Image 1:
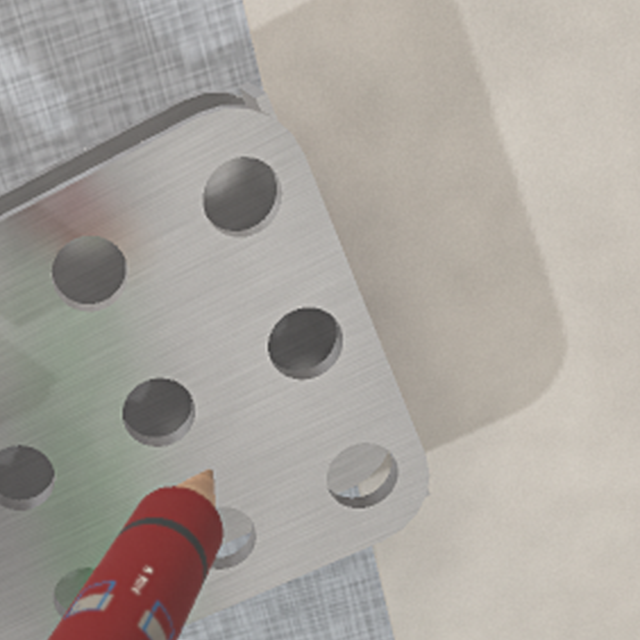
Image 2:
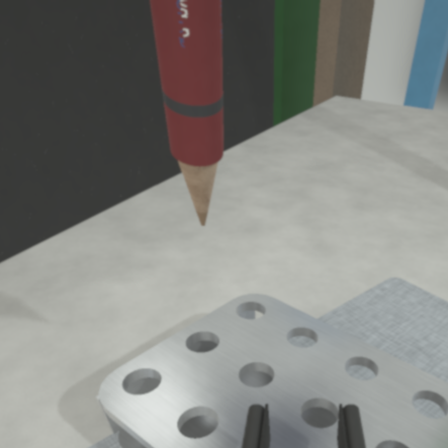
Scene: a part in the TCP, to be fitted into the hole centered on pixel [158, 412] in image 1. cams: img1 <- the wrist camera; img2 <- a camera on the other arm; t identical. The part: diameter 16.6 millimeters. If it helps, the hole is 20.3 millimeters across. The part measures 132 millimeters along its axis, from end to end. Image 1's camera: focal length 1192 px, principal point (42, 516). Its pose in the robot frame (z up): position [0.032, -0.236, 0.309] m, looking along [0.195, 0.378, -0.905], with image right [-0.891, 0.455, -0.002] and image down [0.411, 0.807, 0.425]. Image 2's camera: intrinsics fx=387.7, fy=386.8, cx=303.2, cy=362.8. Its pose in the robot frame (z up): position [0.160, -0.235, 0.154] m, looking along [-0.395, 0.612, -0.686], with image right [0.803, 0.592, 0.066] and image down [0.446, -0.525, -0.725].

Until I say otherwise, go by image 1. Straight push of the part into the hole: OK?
Not yet. Swing the part's tail end 16 degrees right and 8 degrees farther from the camera, pivoting on its leading end. Move the part 7.5 mm left and 18.6 mm farther from the camera. Then guide it straight in.
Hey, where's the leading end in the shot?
(209, 472)
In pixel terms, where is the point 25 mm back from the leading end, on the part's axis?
(183, 518)
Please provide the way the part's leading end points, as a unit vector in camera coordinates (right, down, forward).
[0.31, -0.37, 0.88]
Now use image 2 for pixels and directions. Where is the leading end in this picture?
(203, 224)
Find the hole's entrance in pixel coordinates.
(256, 374)
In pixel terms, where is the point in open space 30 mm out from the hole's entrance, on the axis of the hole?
(255, 333)
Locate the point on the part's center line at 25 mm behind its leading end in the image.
(198, 165)
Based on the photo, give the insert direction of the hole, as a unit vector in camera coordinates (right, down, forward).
[-0.07, 0.72, 0.69]
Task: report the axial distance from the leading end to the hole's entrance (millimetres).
89.3
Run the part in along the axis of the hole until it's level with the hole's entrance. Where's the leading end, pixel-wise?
(221, 382)
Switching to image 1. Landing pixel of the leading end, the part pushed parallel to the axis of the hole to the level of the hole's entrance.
(168, 343)
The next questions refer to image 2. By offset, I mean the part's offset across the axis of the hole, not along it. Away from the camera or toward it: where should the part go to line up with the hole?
Away from it
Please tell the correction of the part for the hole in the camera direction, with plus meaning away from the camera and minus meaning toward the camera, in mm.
+4.2 mm
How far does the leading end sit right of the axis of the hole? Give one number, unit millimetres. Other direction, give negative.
-19.6
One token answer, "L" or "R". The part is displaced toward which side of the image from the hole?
L
